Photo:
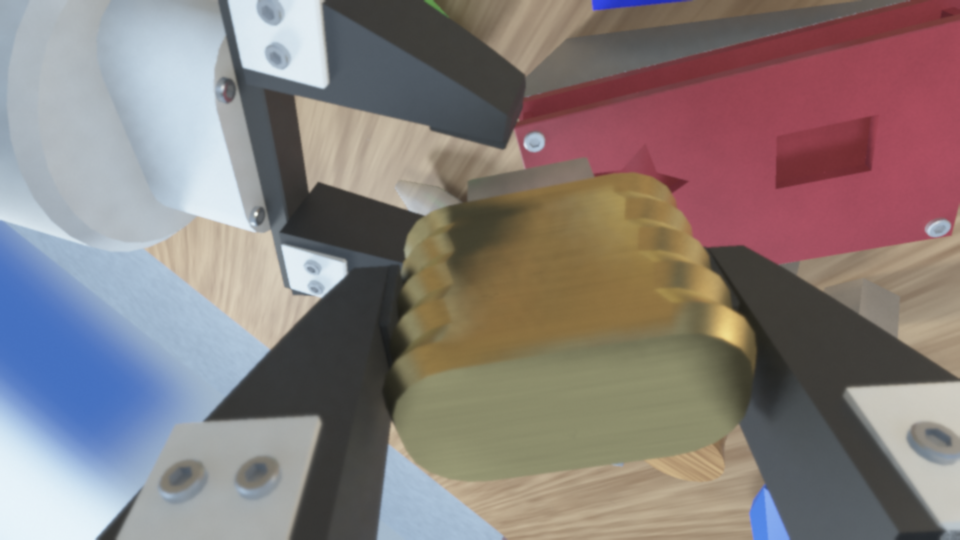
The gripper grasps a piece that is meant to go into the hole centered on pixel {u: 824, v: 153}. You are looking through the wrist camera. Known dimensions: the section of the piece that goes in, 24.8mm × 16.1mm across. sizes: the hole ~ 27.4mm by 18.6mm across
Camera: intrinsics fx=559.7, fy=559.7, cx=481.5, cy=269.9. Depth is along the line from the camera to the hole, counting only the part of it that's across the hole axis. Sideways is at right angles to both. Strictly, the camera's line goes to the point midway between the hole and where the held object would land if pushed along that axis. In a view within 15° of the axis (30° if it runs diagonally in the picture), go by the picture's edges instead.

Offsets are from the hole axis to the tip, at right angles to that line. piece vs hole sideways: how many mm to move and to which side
65 mm, right
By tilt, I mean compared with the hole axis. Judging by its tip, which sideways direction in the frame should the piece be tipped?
Right
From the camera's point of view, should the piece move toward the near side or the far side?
Toward the far side.
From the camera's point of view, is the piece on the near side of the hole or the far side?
The near side.
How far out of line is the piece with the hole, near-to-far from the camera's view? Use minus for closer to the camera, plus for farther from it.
-62 mm
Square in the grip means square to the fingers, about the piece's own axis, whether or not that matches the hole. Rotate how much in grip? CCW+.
-8°
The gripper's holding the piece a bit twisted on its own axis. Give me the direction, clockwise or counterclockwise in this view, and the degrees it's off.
Counterclockwise, 8°
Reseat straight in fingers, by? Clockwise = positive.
+8°
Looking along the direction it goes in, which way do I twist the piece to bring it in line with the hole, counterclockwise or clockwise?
Twist it 4° counterclockwise.
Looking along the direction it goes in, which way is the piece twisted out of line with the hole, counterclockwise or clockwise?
It's twisted 4° clockwise out of line.
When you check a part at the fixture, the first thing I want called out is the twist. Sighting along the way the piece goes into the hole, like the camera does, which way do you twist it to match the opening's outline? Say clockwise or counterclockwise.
counterclockwise
